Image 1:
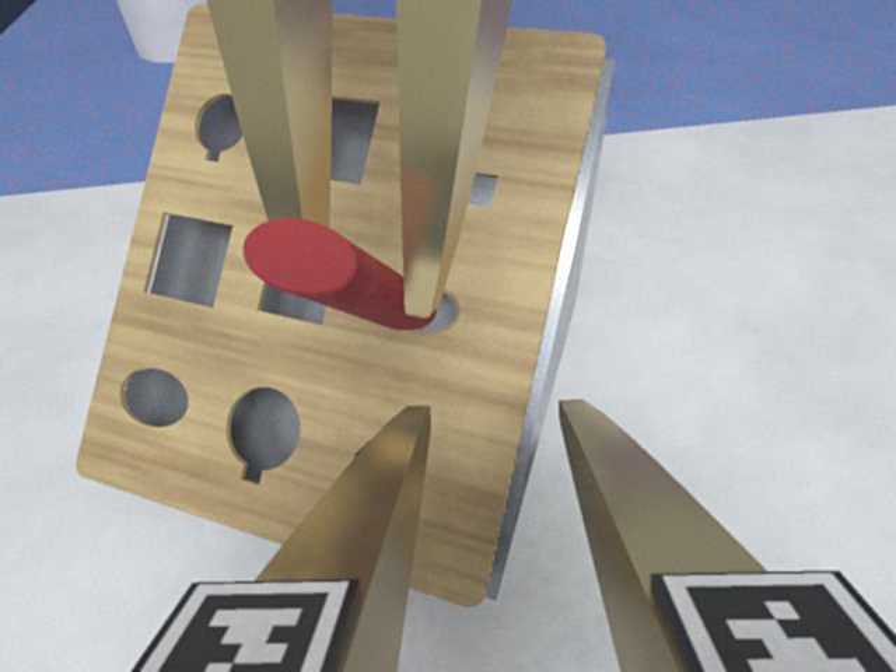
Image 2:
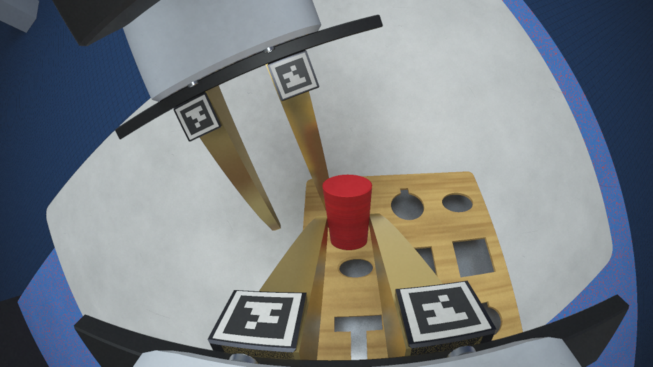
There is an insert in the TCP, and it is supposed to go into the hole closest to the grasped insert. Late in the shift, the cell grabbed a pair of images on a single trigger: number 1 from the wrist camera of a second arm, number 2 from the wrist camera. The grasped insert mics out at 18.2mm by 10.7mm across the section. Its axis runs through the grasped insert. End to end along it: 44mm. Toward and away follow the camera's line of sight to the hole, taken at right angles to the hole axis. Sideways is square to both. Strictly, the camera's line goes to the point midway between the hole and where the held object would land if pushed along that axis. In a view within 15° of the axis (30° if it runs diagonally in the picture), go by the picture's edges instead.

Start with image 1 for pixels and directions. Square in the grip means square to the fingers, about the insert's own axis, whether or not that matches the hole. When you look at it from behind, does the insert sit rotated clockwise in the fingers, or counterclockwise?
clockwise

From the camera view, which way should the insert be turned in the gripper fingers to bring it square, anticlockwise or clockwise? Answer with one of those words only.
anticlockwise

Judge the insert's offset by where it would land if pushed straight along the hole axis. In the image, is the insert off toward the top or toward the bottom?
Bottom

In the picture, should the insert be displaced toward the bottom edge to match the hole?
No

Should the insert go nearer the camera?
No

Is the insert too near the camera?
Yes

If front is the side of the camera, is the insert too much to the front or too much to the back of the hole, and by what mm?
Too much to the front, 4.0 mm.

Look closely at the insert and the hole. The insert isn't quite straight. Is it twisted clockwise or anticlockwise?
clockwise

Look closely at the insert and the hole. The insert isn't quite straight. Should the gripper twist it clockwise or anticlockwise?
anticlockwise

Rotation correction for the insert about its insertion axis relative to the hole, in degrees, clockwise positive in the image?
-2.9
